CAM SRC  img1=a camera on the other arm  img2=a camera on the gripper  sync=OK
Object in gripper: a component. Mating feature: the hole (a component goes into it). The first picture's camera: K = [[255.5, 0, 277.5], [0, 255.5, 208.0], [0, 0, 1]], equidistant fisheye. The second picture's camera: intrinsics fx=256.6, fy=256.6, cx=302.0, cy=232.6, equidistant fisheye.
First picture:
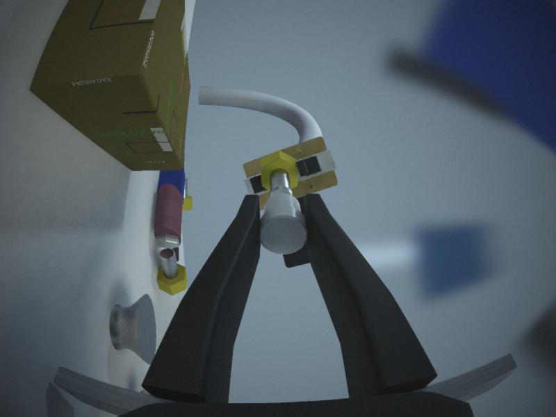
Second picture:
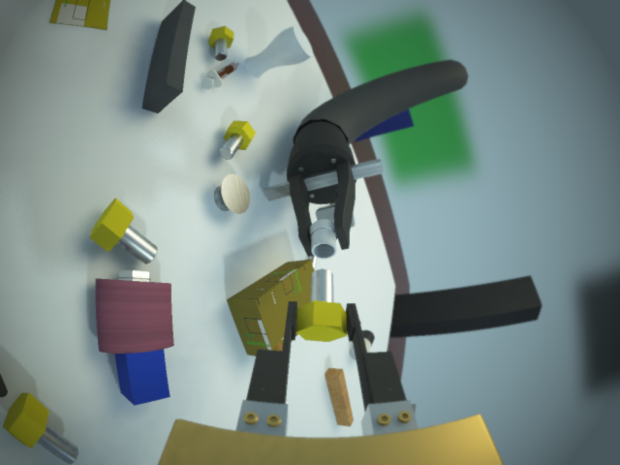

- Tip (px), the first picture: [281, 196]
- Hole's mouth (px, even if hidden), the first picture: [282, 208]
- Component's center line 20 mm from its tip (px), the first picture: [279, 181]
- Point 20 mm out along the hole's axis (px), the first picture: [281, 191]
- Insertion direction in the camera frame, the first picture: [0.01, 0.51, -0.86]
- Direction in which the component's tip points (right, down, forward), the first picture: [0.04, 0.57, -0.82]
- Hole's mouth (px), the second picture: [324, 251]
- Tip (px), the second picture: [322, 274]
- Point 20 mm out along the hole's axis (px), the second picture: [324, 272]
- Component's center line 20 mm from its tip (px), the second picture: [322, 301]
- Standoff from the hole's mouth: 26.4 mm
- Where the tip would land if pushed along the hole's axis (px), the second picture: [321, 244]
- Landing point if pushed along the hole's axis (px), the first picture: [282, 220]
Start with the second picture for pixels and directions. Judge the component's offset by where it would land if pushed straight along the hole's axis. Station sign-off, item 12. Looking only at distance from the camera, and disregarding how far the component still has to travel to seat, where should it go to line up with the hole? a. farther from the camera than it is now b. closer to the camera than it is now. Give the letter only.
a
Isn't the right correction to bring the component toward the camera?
No
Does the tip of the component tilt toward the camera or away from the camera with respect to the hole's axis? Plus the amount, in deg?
4.0° toward
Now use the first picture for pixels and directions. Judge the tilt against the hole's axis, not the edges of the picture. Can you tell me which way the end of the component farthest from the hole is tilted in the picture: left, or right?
Left
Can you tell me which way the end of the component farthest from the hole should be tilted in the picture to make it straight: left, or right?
Right
